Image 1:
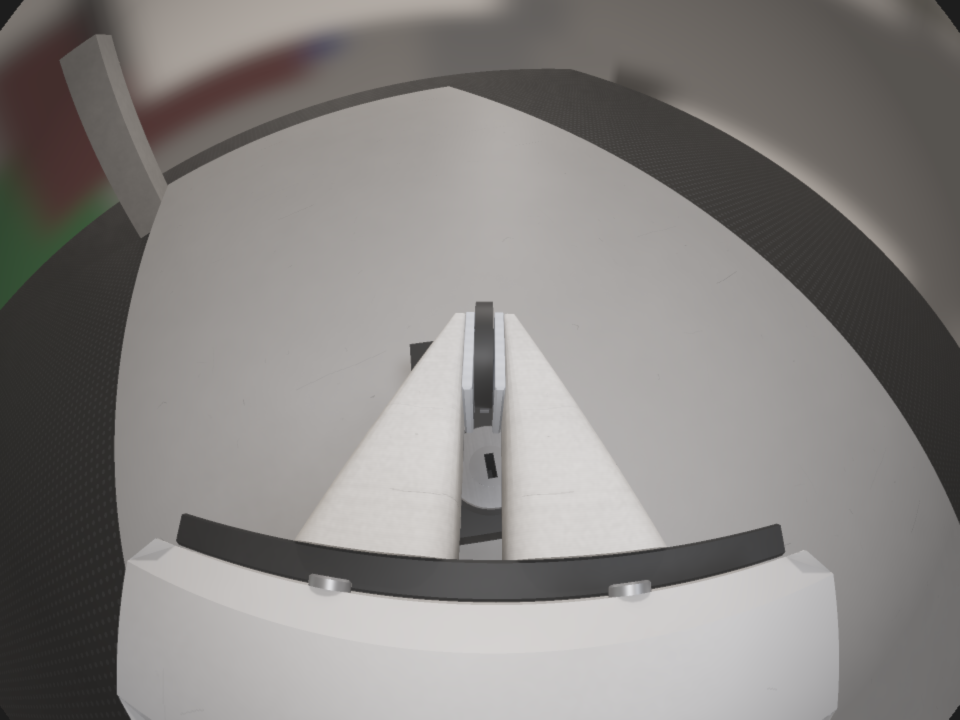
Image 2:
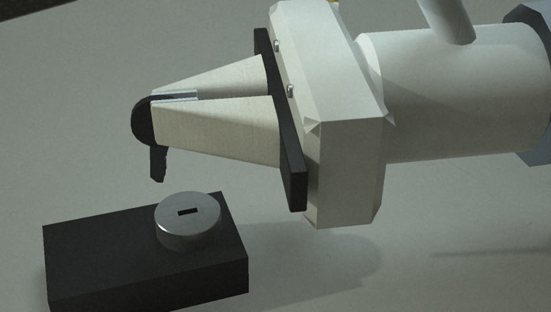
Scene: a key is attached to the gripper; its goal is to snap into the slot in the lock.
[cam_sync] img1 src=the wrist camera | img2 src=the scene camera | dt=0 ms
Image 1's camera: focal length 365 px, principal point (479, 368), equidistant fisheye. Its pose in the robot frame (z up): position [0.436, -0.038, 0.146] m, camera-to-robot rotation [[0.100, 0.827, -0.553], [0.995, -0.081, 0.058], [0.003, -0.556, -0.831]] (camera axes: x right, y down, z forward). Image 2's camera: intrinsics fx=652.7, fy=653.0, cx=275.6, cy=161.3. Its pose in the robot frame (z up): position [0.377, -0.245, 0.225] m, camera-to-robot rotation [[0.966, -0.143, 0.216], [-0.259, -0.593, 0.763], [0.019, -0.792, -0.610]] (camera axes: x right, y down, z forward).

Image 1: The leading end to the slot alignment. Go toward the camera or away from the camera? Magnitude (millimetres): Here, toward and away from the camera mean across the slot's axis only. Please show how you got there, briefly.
Image 1: leading end at (484, 408), slot at (490, 465)
Image 2: leading end at (160, 180), slot at (187, 211)
Let g be the gap along the axis, d the offset away from image 1's camera, and s the offset to the right in image 1
s ≈ -2.9 mm
In image 1 it looks 15.9 mm out along the axis: 0.32 g + 0.95 d + 0.04 s = 15.9
In image 2 it looks 13.8 mm out along the axis: 0.75 g + 0.04 d + 0.66 s = 13.8
Solving: g = 20.4 mm, d = 10.0 mm
Final answer: Toward, 10.0 mm
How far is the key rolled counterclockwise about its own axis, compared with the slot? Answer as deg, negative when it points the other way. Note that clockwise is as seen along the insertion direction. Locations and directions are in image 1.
-10
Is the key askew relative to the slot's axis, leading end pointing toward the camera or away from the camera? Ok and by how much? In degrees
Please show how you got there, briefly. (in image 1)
Leading end at (484, 408)
30 mm back along its center line: (484, 354)
If it were straight, that would be at (486, 344)
The difference has a component of 9.8 px toward the camera
At about 3.74 px/mm, that's 9.8 / 3.74 = 2.6 mm
Its tail end leans asin(2.6 / 30) = 5° that way, so its leading end points away from the camera
Final answer: Away, 5°
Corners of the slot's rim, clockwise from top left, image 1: (483, 454), (493, 452), (497, 477), (488, 478)
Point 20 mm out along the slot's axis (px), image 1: (493, 442)
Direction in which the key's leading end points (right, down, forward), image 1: [0.02, 0.48, 0.88]
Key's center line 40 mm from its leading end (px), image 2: (160, 99)
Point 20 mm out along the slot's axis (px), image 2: (184, 176)
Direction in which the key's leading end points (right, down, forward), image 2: [-0.11, 0.78, 0.61]
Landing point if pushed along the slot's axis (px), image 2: (164, 217)
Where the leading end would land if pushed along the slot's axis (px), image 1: (483, 437)
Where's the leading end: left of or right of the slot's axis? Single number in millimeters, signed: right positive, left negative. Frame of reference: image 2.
-10.2
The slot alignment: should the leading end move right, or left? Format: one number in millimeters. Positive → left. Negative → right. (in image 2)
-10.2
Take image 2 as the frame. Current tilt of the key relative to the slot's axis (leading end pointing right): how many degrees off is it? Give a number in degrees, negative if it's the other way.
-5
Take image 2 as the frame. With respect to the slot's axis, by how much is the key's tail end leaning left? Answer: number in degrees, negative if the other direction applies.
-5
